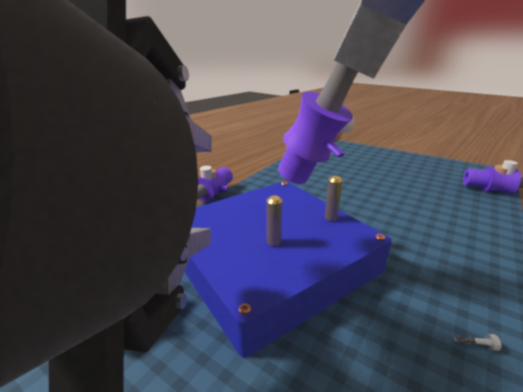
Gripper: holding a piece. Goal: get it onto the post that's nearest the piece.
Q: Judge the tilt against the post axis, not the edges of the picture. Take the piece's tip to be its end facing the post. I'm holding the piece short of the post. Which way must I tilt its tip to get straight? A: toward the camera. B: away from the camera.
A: A
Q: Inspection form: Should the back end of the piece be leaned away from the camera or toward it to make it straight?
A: The back end should be leaned 11.6° away from the camera.
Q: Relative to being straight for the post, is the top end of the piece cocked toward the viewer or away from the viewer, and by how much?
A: Toward the viewer, 11.6°
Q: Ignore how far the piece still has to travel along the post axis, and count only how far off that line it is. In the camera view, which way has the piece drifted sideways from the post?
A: To the right
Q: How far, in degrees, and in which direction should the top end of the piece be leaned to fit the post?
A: 20.6° to the left
